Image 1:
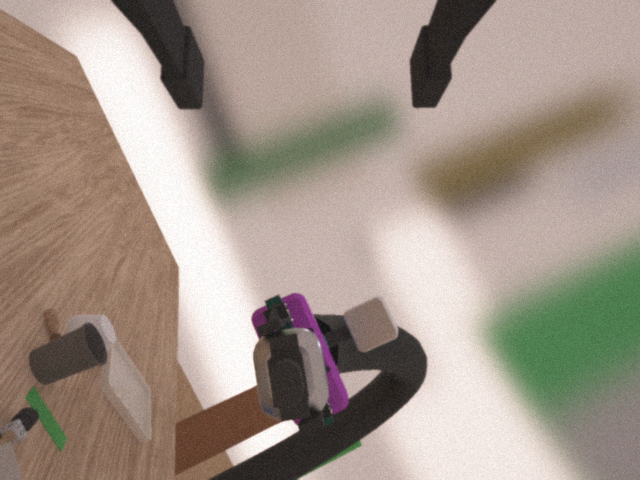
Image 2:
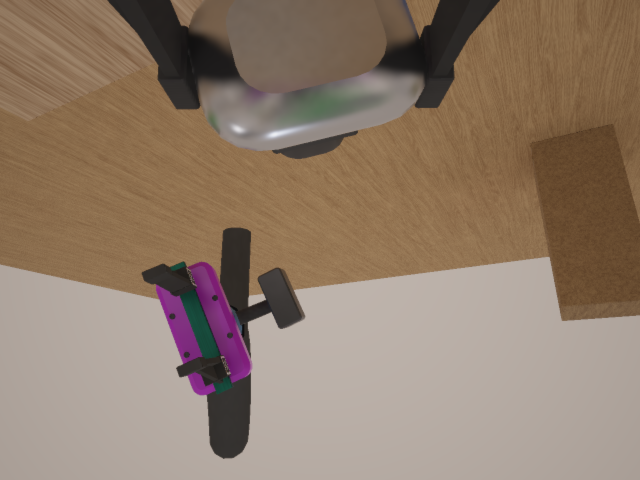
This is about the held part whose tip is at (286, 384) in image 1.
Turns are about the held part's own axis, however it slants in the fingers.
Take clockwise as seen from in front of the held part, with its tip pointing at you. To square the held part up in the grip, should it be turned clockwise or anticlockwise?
Anticlockwise
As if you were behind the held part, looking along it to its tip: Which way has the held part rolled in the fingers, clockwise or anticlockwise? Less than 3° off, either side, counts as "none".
Anticlockwise
